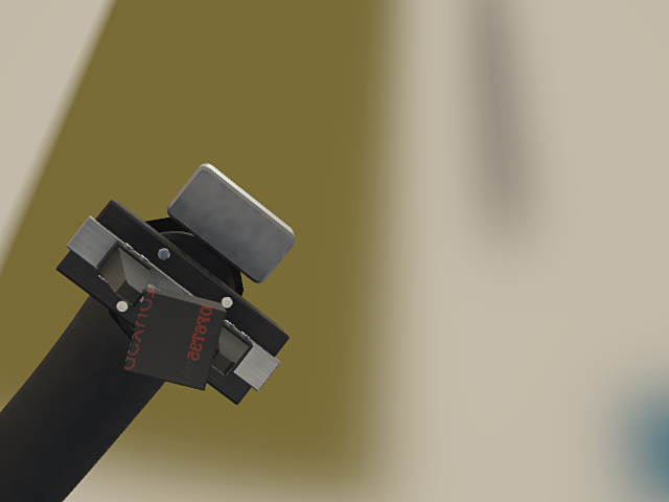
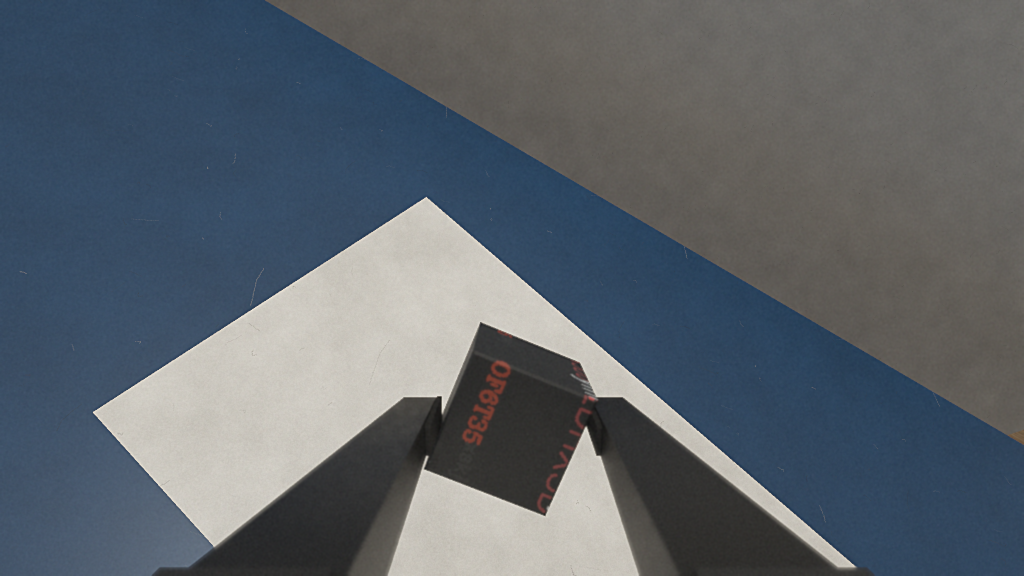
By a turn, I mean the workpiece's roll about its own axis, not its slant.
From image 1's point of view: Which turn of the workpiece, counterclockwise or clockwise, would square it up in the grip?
Clockwise
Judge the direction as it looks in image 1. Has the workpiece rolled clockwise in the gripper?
No
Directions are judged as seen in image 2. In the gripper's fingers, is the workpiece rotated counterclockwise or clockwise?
Clockwise
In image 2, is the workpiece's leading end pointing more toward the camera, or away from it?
Away
